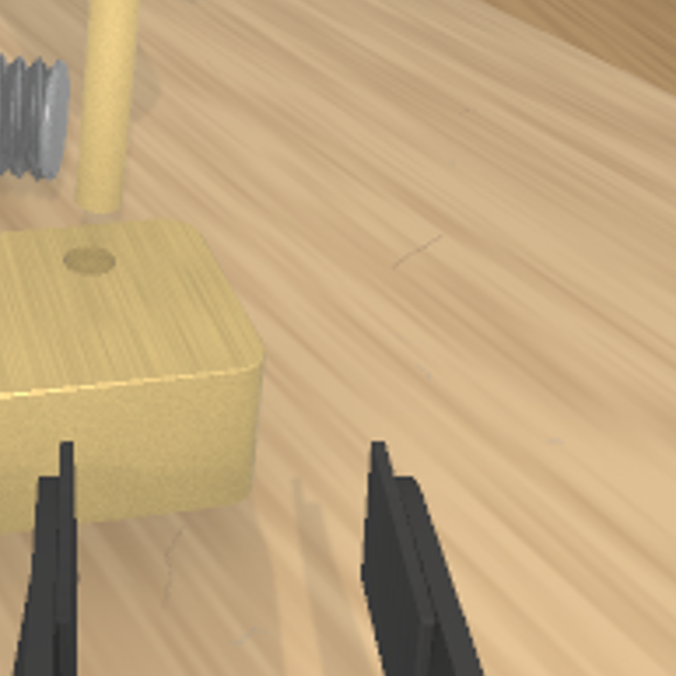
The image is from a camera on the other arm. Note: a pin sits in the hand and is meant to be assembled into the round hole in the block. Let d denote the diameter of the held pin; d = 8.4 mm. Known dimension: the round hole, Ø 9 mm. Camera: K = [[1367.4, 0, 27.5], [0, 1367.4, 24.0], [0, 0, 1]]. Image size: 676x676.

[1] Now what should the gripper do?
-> Swing the pin's rear end 2.1° left, pivoting on its leading end. Shift the pin 1.2 mm left and 13.3 mm towards the camera. Then push it straight in.
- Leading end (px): (98, 201)
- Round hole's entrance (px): (89, 260)
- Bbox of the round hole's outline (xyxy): [63, 246, 115, 275]
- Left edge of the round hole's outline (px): (63, 259)
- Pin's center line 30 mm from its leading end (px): (111, 47)
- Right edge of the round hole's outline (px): (115, 261)
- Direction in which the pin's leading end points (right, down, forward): [-0.05, 0.92, 0.38]
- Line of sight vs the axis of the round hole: 57.5°
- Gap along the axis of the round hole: 3.9 mm
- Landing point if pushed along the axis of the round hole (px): (97, 220)
